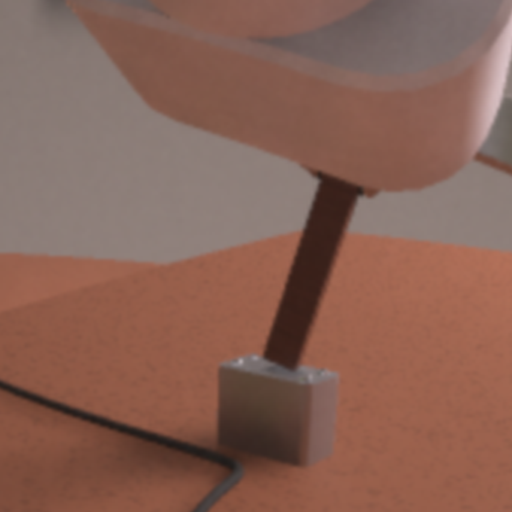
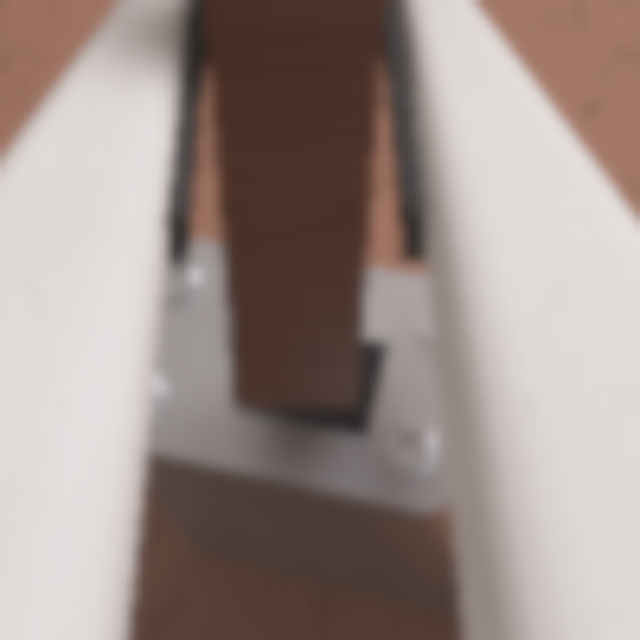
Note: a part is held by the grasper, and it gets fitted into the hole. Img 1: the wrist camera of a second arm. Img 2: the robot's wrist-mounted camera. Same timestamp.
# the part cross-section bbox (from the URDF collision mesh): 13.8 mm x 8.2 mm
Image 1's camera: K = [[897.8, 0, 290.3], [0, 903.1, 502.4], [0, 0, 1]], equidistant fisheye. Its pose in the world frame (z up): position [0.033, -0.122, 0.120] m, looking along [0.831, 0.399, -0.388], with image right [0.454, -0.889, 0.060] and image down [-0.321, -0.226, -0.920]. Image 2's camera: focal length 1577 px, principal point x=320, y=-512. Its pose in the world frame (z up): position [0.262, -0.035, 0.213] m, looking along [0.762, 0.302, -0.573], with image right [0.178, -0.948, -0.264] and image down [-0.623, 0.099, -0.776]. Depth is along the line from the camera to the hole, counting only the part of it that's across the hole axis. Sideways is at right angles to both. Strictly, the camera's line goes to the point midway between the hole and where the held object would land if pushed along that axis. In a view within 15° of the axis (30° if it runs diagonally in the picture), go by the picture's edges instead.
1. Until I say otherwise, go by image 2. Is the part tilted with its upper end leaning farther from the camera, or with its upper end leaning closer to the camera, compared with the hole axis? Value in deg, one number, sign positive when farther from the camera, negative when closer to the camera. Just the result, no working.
-12

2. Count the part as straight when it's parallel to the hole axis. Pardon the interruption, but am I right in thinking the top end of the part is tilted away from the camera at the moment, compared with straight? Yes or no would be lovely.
No

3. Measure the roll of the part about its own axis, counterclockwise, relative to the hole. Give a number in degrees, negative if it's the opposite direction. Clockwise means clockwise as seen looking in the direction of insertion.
+17

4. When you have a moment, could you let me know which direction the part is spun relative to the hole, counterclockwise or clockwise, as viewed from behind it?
Counterclockwise

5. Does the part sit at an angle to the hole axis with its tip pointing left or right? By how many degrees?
11° left

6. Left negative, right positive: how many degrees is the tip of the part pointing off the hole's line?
-11°

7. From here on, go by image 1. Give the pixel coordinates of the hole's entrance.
x=283, y=370

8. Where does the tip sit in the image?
x=281, y=361

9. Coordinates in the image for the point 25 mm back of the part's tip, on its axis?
x=300, y=303

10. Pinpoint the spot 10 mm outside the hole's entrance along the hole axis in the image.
x=285, y=345

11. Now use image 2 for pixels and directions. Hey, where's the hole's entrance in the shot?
x=314, y=376

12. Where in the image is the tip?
x=295, y=367

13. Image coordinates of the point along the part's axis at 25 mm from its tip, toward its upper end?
x=295, y=271

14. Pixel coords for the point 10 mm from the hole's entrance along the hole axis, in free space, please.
x=289, y=335

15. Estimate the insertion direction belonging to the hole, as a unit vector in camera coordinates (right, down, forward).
[0.26, 0.78, 0.57]

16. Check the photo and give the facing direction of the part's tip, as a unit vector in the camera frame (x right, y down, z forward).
[-0.01, 0.75, 0.66]

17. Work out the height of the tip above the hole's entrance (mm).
3.5

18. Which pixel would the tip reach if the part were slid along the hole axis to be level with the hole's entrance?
x=303, y=381

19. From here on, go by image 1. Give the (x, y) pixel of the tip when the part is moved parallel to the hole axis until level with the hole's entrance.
x=280, y=370
